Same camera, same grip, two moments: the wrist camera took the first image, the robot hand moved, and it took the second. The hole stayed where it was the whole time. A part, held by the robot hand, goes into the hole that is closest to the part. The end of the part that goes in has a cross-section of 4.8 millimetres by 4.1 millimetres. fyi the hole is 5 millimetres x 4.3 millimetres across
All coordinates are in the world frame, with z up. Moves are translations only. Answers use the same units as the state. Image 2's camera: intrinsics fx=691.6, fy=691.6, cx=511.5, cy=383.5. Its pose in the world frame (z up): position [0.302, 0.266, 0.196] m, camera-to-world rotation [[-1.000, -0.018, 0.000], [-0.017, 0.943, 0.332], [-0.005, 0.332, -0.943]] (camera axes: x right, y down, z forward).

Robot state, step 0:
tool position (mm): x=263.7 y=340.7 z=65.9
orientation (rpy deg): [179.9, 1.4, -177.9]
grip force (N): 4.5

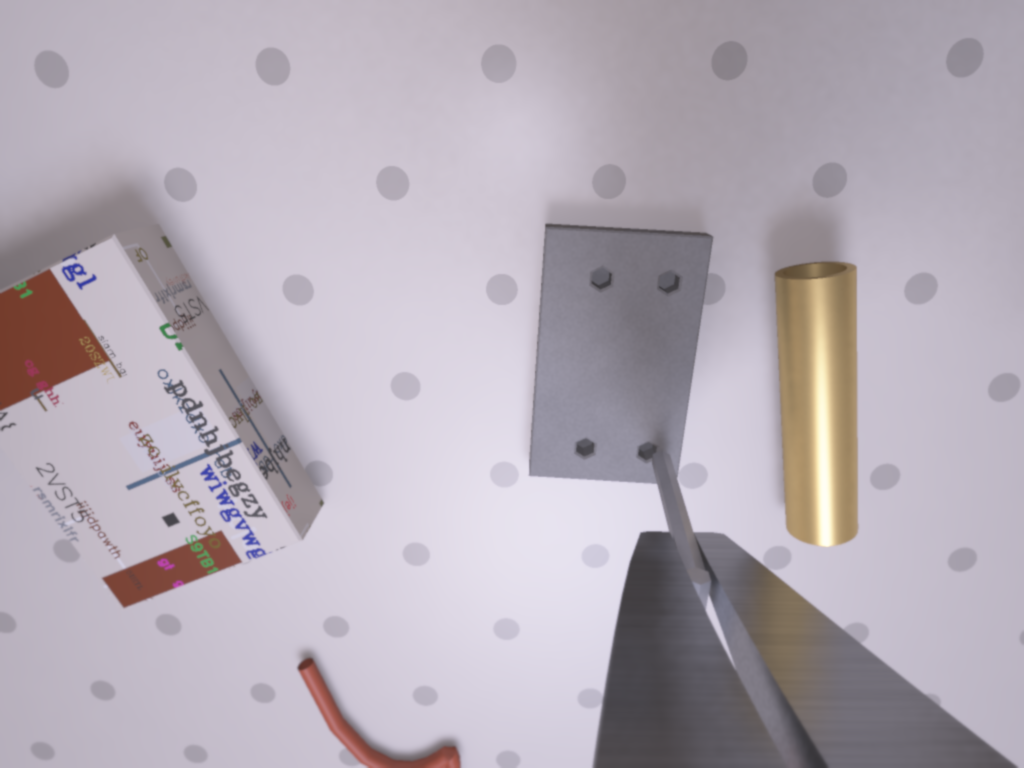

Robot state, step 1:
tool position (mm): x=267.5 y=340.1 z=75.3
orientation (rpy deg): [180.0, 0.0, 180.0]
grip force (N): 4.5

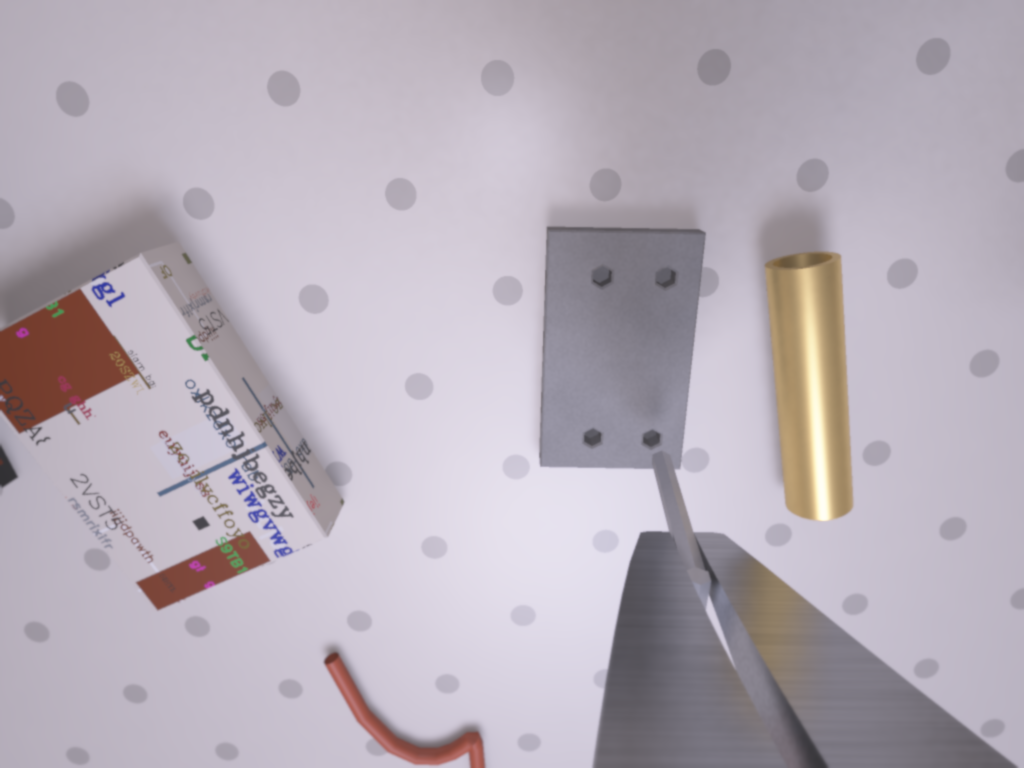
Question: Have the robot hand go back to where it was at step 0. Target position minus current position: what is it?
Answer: x=-3.8 y=0.6 z=-9.4

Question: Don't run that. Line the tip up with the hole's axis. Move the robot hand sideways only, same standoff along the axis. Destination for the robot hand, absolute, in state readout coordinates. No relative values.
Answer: x=267.5 y=340.1 z=75.3

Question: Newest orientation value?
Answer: [180.0, 0.0, 180.0]
